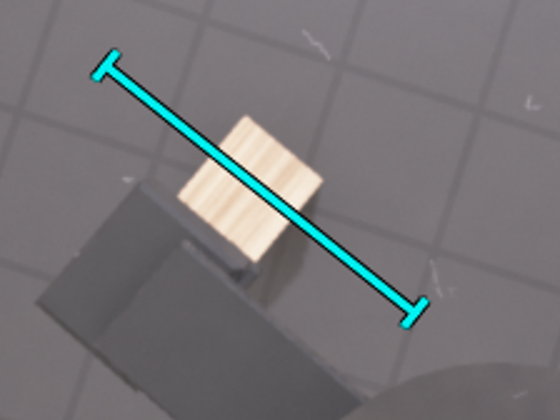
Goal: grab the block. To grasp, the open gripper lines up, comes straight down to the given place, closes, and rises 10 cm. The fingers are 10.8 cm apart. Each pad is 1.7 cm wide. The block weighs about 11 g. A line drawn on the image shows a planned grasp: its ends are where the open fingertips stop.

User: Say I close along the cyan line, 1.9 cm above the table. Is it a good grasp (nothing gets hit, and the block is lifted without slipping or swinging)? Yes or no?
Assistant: Yes
